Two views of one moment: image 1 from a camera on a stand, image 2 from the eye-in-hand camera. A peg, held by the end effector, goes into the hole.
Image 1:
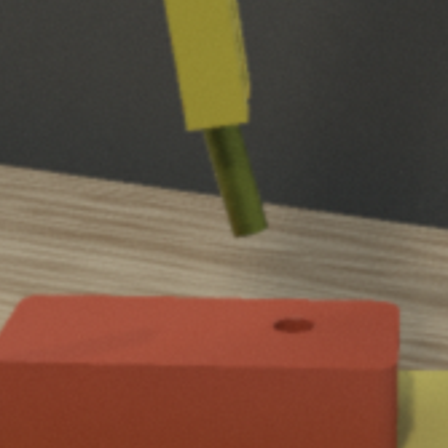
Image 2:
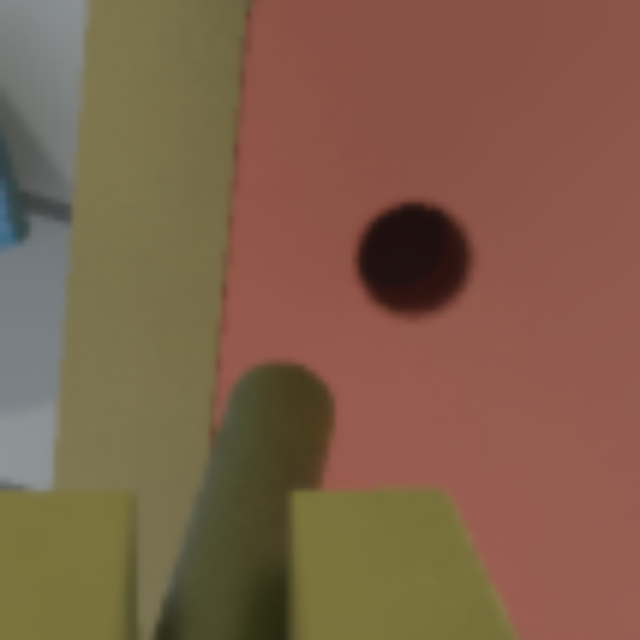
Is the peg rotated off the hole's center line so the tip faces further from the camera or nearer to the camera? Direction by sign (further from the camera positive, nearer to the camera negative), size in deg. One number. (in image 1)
-8
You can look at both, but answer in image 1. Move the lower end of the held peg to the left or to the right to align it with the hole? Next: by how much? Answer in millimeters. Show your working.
Tip at (250, 232), hole at (293, 324)
Gap along the axis ≈ 15.9 mm
Pushed straight in, it lands at (251, 305)
Its miss has a component of 42.3 px to the left
Scale that way ≈ 5.01 px/mm
Offset = 42.3 / 5.01 = 8.4 mm
=> right, 8.4 mm
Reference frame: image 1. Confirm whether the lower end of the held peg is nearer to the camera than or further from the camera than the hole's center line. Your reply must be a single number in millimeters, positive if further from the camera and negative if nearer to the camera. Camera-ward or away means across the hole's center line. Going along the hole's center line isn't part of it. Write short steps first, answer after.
Tip at (250, 232), hole at (293, 324)
Gap along the axis ≈ 15.9 mm
Pushed straight in, it lands at (251, 305)
Its miss has a component of 19.1 px further from the camera
Scale that way ≈ 1.9 px/mm
Offset = 19.1 / 1.9 = 10.1 mm
=> 10.1
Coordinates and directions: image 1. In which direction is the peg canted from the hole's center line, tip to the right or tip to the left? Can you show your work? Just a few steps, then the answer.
Tip at (250, 232)
20 mm back along its center line: (223, 137)
If it were straight, that would be at (250, 136)
The difference has a component of 26.9 px to the left
At about 5.07 px/mm, that's 26.9 / 5.07 = 5.3 mm
Its rear end leans asin(5.3 / 20) = 15° that way, so its tip points to the right
=> right
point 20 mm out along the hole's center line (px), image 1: (293, 228)
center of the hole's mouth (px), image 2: (413, 260)
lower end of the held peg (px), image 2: (281, 411)
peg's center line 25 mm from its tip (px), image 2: (233, 592)
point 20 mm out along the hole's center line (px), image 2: (438, 291)
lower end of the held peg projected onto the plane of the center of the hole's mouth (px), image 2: (274, 376)
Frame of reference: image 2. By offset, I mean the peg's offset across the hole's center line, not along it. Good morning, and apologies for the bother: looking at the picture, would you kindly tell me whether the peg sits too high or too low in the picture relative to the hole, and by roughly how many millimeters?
Too low, by 8.5 mm
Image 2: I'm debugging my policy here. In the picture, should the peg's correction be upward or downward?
Upward
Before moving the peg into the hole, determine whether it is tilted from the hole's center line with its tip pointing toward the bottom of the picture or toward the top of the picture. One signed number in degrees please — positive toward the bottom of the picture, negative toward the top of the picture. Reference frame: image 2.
-15
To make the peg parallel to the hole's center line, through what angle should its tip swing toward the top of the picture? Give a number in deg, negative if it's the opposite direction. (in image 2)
-15
